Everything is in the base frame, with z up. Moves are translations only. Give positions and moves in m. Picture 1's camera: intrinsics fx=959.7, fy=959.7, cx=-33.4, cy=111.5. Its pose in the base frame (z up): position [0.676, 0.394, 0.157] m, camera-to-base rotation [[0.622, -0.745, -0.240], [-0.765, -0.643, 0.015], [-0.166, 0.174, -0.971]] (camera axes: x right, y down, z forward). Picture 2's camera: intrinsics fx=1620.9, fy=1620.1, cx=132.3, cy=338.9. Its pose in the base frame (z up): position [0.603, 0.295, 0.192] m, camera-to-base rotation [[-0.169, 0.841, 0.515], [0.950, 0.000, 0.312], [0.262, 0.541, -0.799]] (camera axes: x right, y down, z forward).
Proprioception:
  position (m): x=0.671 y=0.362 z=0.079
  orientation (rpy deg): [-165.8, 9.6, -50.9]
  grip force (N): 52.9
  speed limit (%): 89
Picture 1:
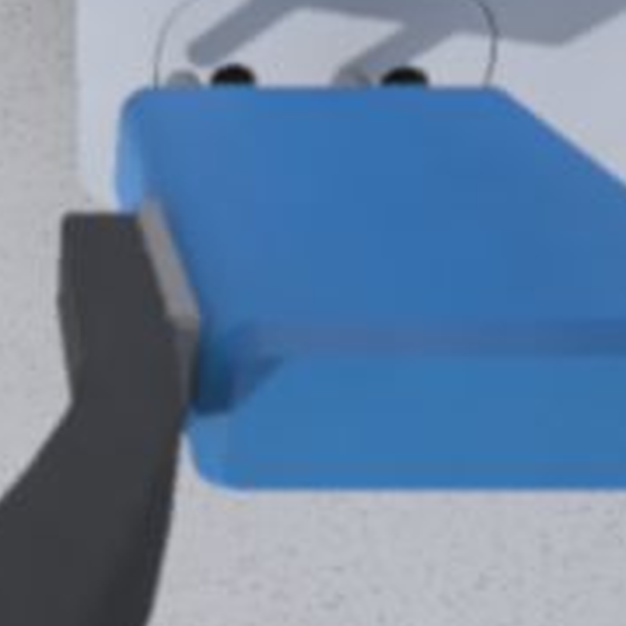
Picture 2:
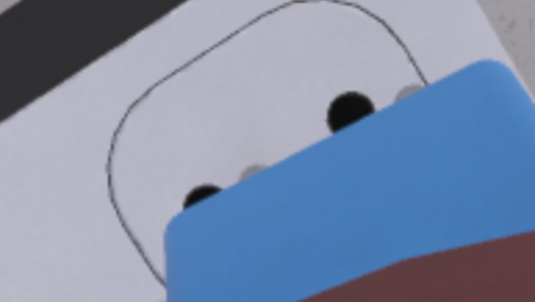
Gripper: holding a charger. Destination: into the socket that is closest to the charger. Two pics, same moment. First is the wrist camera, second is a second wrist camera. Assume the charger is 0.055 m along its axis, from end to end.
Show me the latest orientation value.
[-165.8, 9.6, -50.9]

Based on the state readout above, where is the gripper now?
x=0.671 y=0.362 z=0.079

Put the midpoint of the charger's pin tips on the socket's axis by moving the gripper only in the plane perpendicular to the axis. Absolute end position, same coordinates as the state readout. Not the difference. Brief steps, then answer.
Now at x=0.671 y=0.362 z=0.079
Move by x=0.003 y=-0.005 z=0.000
x: 0.671 + 0.003 = 0.674
y: 0.362 - 0.005 = 0.357
z: 0.079 + 0.000 = 0.079
=> x=0.674 y=0.357 z=0.079
